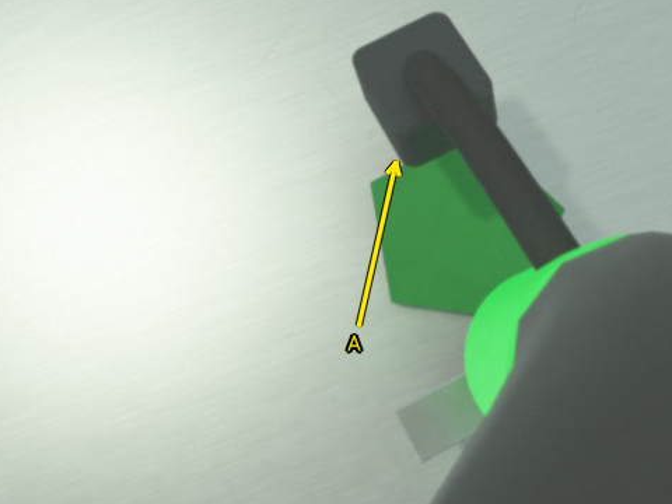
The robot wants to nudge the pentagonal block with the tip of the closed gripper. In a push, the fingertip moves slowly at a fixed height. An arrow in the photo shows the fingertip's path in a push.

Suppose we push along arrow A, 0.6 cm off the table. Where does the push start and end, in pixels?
From [359, 324] to [396, 162]

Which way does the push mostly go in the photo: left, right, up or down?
up

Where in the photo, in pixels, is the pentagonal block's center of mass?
[462, 229]

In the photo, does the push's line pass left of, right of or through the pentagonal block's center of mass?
Left of it

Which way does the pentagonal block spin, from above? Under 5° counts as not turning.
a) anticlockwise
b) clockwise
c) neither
b
